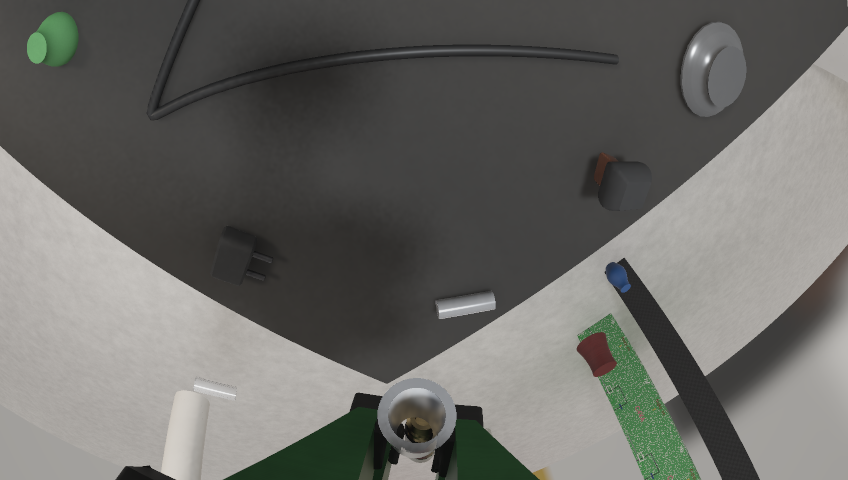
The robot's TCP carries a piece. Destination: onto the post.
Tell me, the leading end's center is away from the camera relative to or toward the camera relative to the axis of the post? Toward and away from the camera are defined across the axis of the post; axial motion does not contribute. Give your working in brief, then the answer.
Leading end at (414, 434), post at (423, 418)
Gap along the axis ≈ 3.1 mm
Pushed straight on, it lands at (414, 436)
Its miss has a component of 19.4 px toward the camera
Scale that way ≈ 2.73 px/mm
Offset = 19.4 / 2.73 = 7.1 mm
=> Toward
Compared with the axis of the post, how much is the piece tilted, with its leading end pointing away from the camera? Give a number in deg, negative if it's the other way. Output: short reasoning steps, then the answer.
If it were straight, the piece would be seen about 16° from end-on
It's seen about 5° from end-on
Its tail end leans 16 - 5 = 11° toward the camera, so its leading end points away from the camera
=> 11
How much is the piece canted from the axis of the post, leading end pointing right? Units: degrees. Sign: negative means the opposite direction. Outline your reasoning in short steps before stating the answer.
Leading end at (414, 434)
30 mm back along its center line: (415, 424)
If it were straight, that would be at (415, 403)
The difference has a component of 1.7 px right
At about 3.96 px/mm, that's 1.7 / 3.96 = 0.4 mm
Its tail end leans asin(0.4 / 30) = 1° that way, so its leading end points left
=> -1
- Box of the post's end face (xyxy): [410, 406, 436, 430]
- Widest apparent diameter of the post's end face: 26 px
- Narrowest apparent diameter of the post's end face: 24 px
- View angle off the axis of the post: 18°
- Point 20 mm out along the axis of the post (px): (425, 397)
